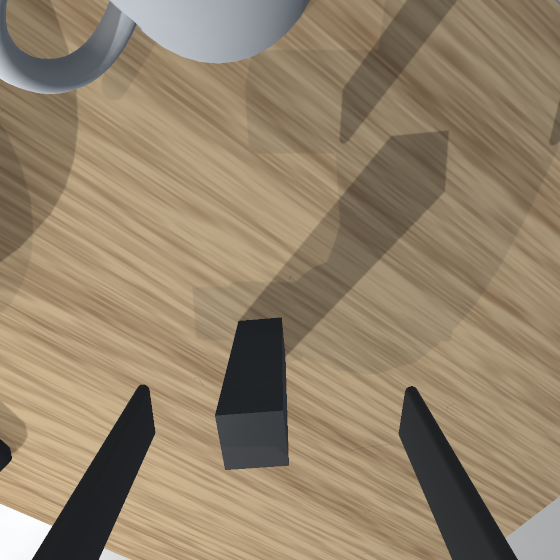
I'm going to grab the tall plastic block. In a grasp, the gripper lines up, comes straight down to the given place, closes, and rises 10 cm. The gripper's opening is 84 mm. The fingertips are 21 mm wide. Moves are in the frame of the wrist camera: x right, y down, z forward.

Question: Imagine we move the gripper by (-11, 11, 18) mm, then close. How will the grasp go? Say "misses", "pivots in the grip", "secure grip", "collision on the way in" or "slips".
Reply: secure grip
